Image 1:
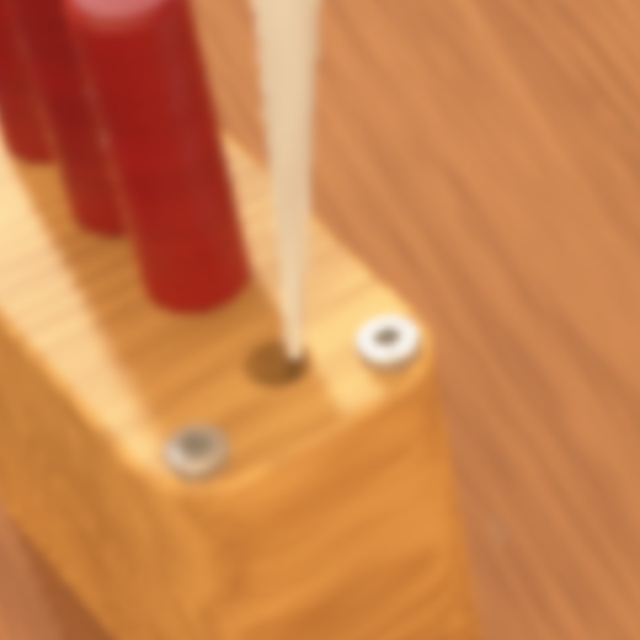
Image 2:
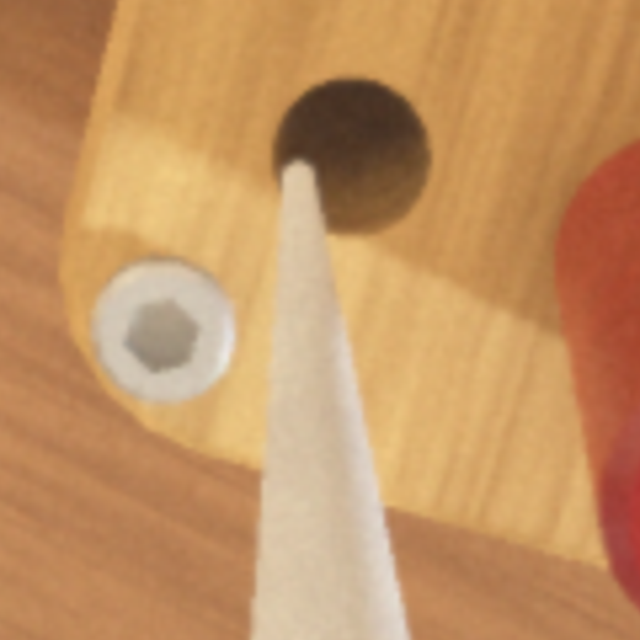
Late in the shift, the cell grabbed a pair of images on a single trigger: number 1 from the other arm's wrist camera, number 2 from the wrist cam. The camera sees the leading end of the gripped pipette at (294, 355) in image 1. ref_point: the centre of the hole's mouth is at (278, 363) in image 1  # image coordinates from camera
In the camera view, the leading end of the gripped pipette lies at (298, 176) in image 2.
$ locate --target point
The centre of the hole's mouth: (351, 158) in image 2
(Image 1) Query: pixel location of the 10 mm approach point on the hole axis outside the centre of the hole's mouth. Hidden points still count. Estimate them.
(261, 288)
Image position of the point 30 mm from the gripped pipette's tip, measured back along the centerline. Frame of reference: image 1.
(288, 73)
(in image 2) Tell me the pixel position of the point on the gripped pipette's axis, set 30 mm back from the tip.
(324, 561)
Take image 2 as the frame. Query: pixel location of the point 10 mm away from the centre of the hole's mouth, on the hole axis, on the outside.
(350, 210)
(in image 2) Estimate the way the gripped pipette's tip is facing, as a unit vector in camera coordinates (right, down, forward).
[-0.05, -0.67, 0.74]
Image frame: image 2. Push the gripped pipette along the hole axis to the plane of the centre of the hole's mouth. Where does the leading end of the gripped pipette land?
(299, 166)
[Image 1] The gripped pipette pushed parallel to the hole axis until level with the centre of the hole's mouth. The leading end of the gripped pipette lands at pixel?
(297, 369)
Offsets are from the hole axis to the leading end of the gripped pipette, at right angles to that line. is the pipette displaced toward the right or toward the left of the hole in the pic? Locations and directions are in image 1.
toward the right
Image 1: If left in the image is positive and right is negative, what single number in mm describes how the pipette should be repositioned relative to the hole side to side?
+1.8 mm
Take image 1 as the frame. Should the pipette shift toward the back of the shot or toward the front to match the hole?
Toward the back
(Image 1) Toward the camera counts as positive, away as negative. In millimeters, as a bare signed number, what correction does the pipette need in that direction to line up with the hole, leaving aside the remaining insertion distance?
-1.5
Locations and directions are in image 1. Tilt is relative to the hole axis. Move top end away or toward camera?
toward
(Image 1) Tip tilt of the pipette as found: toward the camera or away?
As found, the tip is tilted 11.9° toward the camera.
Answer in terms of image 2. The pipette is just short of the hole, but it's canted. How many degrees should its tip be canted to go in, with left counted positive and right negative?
-2.7°
